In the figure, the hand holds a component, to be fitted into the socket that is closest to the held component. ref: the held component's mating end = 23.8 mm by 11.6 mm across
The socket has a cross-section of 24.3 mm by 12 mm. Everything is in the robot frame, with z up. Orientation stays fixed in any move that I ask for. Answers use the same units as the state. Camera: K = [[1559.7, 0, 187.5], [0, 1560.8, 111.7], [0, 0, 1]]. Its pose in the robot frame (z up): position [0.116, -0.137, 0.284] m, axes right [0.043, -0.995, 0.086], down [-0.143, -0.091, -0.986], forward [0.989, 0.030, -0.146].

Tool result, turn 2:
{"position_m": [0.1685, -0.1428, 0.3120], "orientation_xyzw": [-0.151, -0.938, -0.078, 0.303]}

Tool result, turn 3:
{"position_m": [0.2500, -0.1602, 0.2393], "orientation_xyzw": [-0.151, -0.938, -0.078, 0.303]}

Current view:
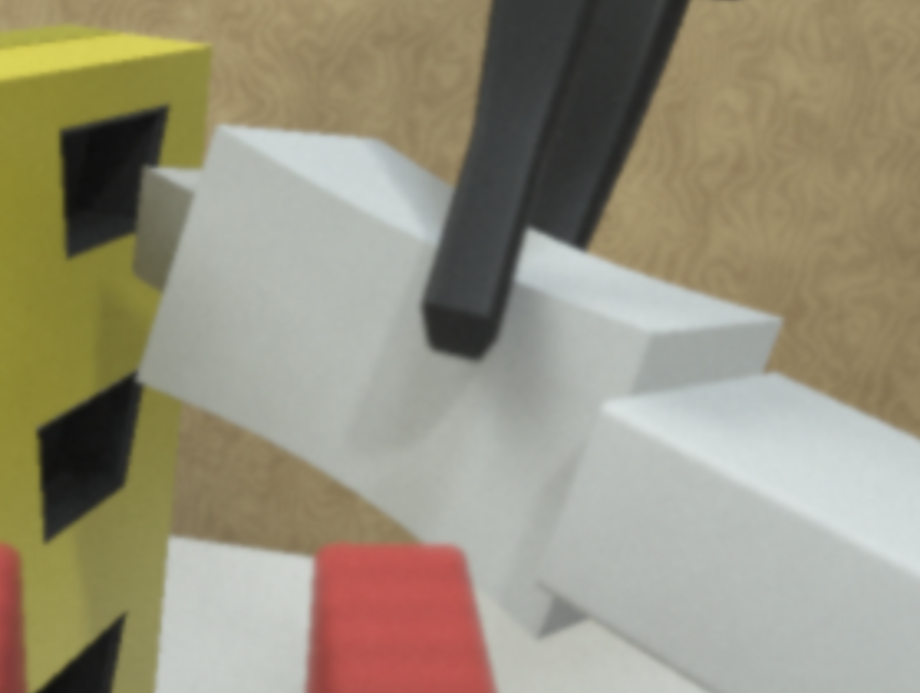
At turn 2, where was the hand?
[0.1685, -0.1428, 0.3120]
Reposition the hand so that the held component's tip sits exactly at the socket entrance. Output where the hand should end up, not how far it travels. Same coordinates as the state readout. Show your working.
Now at [0.2500, -0.1602, 0.2393]
Move by [0.0036, 0.0097, 0.0027]
x: 0.2500 + 0.0036 = 0.2536
y: -0.1602 + 0.0097 = -0.1505
z: 0.2393 + 0.0027 = 0.2420
So: [0.2536, -0.1505, 0.2420]
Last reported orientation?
[-0.151, -0.938, -0.078, 0.303]
